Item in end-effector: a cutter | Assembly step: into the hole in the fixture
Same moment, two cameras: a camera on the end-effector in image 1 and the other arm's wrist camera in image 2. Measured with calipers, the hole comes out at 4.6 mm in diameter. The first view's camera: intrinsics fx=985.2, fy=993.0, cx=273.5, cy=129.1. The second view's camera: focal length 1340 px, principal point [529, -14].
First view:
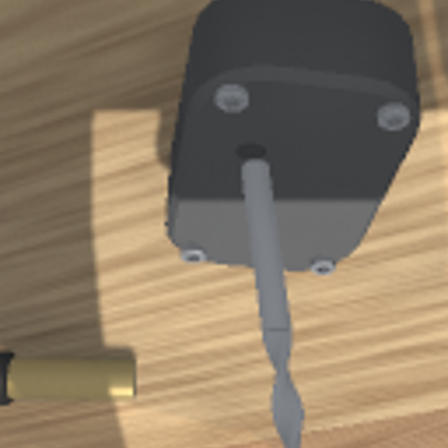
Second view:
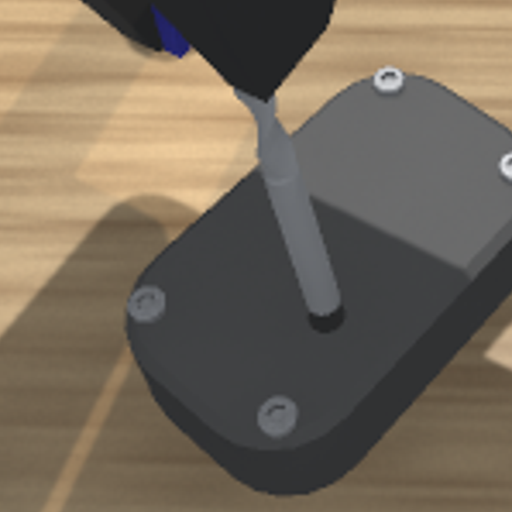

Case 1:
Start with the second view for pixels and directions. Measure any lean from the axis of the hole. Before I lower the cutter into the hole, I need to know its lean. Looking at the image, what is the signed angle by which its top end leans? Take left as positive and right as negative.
3°

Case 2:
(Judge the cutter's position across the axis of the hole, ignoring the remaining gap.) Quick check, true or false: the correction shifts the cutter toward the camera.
True

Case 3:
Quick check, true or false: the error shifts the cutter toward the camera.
False

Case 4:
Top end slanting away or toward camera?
away

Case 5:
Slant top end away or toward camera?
toward

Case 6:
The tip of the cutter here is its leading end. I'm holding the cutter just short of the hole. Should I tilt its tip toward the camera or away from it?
Away from the camera.
